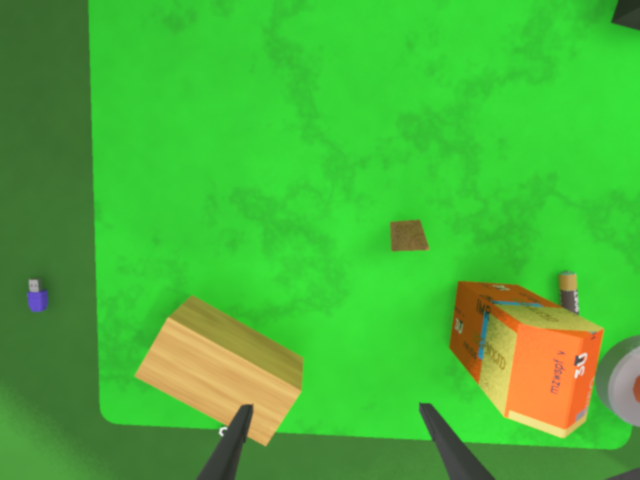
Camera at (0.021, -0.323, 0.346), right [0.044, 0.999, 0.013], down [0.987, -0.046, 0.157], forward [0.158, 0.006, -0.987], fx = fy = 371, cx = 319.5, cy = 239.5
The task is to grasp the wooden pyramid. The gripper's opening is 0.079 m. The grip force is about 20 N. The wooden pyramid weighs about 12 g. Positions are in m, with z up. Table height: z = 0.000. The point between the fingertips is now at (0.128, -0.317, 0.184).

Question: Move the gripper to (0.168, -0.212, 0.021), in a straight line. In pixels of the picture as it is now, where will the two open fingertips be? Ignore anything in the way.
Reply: (398, 335) and (483, 334)

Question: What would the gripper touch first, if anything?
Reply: The carton
